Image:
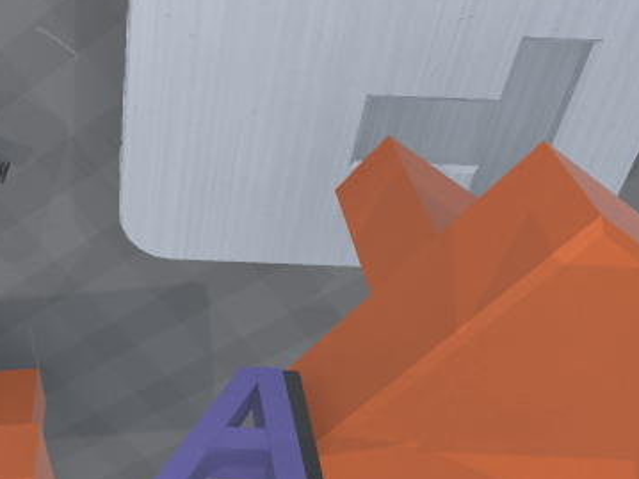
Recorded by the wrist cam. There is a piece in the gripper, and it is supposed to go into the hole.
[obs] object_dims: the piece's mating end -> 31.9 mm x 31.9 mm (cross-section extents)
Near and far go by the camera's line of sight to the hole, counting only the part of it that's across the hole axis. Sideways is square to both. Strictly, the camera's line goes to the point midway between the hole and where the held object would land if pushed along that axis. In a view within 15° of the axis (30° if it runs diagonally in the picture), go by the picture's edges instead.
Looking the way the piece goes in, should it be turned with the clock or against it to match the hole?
Against it
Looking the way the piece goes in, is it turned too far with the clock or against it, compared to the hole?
With it
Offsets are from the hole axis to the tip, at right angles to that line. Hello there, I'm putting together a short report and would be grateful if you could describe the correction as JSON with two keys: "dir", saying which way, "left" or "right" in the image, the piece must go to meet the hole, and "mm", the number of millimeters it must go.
{"dir": "right", "mm": 8.6}
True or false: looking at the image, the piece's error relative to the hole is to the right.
False
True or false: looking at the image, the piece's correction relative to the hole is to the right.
True
